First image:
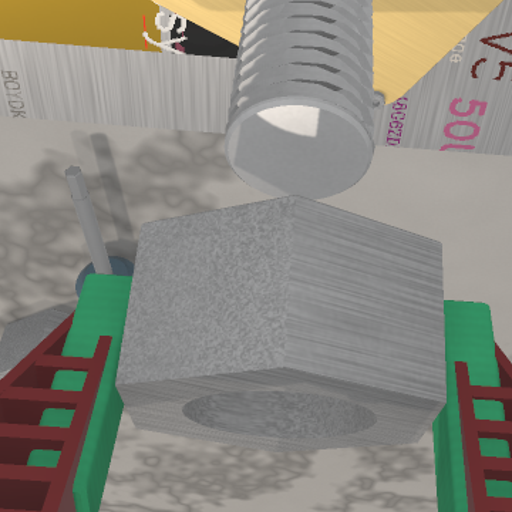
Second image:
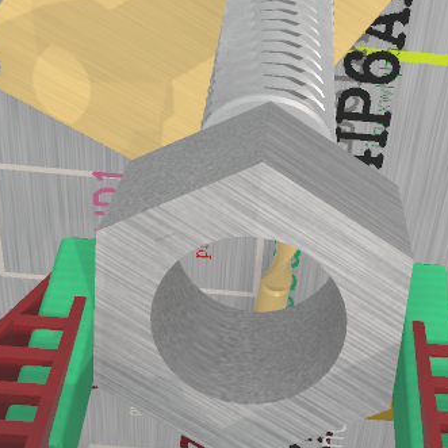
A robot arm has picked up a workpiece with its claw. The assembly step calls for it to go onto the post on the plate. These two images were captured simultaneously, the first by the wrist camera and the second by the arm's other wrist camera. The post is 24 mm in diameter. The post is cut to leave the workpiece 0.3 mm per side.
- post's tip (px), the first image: (298, 155)
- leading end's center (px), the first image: (290, 264)
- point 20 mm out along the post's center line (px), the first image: (290, 262)
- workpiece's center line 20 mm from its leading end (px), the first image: (280, 413)
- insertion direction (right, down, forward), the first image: [0.02, -0.69, 0.72]
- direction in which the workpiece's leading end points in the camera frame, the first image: [0.03, -0.84, 0.54]
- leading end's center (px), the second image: (258, 240)
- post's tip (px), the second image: (266, 154)
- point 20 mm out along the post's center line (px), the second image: (258, 237)
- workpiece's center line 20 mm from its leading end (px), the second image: (248, 321)
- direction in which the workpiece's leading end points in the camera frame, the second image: [0.01, -0.32, 0.95]
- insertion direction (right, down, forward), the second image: [0.02, -0.54, 0.84]
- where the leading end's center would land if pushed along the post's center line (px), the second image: (266, 154)
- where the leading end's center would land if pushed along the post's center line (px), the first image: (298, 155)

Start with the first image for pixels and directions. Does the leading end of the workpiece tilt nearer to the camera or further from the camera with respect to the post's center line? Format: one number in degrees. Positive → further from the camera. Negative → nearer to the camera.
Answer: -14

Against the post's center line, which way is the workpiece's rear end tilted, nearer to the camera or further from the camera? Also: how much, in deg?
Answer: further, 14°

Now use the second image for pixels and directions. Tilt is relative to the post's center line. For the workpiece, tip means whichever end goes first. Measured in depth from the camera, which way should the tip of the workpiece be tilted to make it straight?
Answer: Toward the camera

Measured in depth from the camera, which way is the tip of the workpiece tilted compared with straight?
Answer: Away from the camera
